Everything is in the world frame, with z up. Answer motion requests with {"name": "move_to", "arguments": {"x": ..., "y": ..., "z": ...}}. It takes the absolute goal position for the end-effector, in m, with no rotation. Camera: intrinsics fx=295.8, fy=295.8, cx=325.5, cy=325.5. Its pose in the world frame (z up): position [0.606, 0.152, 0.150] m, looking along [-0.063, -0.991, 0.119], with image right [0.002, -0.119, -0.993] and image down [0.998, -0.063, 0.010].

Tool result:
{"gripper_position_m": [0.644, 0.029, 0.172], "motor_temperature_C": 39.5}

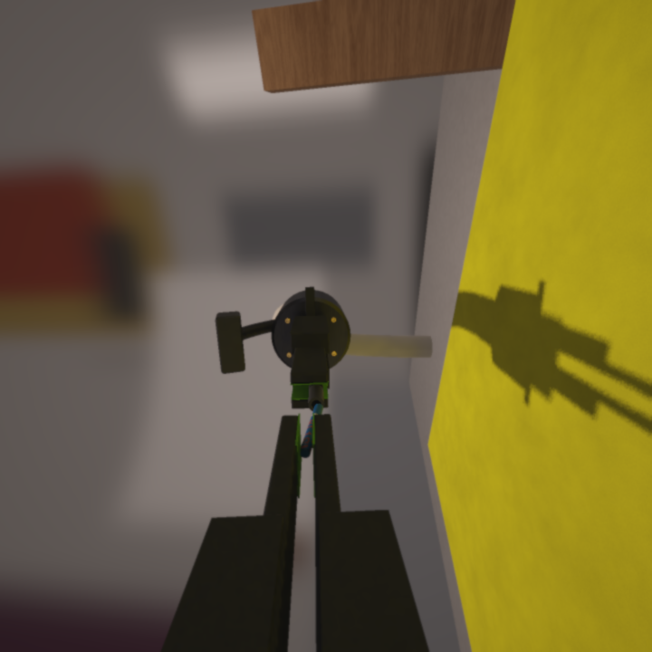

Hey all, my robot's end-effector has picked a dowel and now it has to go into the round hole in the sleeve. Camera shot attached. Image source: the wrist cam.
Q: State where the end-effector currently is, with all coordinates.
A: [0.644, 0.029, 0.172]

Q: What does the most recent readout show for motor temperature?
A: 39.5 C

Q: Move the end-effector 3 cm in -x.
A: {"name": "move_to", "arguments": {"x": 0.614, "y": 0.029, "z": 0.172}}
